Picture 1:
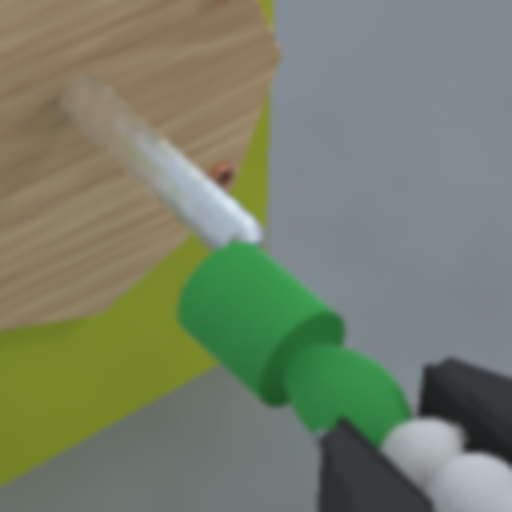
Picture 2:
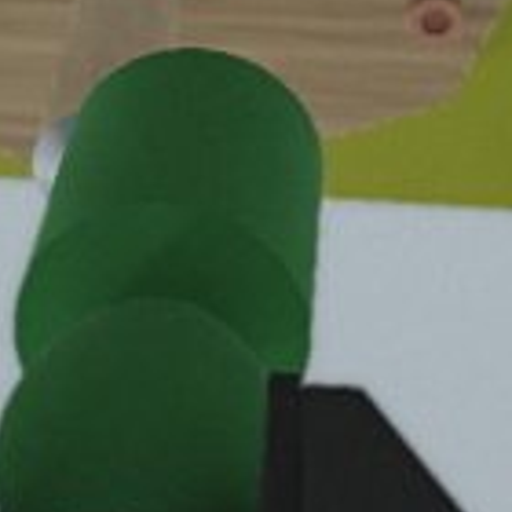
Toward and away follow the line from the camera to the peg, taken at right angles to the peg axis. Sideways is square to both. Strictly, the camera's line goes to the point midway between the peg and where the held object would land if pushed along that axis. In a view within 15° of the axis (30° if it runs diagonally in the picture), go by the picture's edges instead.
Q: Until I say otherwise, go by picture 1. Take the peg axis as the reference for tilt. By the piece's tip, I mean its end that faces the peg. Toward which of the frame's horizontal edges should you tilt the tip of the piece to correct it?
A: Toward the top edge

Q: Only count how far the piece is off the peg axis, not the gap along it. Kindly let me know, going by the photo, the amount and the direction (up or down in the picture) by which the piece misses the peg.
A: Down, 7 mm

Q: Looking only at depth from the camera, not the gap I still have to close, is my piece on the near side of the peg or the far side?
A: It's on the near side.

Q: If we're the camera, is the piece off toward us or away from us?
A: toward us
